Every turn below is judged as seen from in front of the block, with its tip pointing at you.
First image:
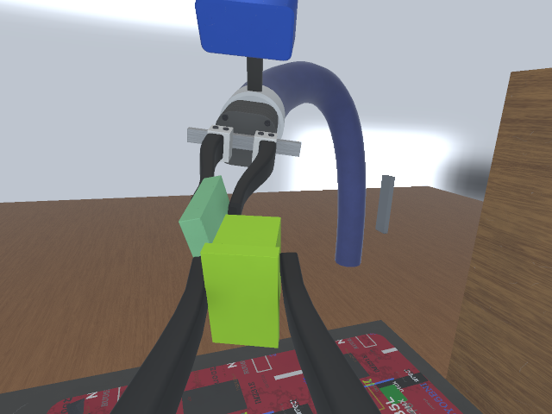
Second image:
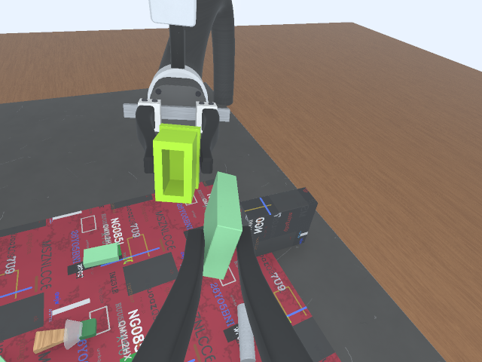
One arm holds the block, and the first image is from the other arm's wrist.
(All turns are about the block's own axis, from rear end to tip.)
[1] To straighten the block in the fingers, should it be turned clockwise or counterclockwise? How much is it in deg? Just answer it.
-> Clockwise, 19°
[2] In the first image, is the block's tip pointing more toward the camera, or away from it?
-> Toward
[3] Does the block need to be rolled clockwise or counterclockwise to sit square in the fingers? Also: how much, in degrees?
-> Clockwise, 19°
